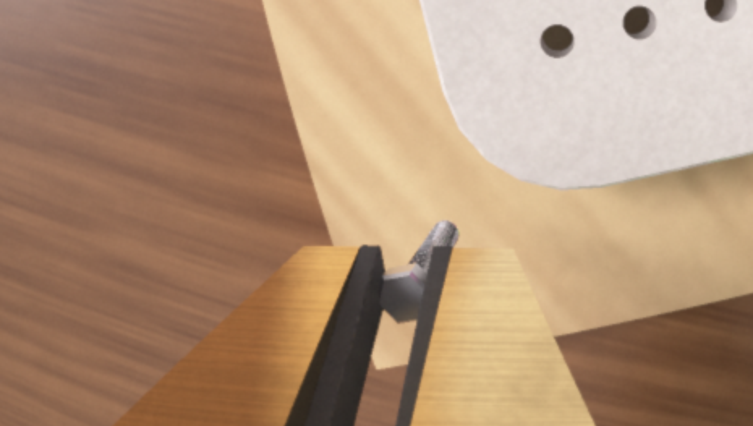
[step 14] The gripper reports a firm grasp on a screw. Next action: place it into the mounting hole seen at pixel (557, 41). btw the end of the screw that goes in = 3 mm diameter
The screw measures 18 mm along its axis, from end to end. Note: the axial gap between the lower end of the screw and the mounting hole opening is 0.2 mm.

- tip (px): (446, 232)
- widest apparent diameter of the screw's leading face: 28 px
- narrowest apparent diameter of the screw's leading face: 25 px
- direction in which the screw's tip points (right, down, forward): [0.06, -0.25, 0.97]
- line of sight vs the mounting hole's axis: 5 degrees
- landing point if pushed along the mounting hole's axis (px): (446, 232)

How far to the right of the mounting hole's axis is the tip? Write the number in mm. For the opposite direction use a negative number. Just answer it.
-12.0

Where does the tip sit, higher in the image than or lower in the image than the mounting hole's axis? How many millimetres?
20.3 mm lower
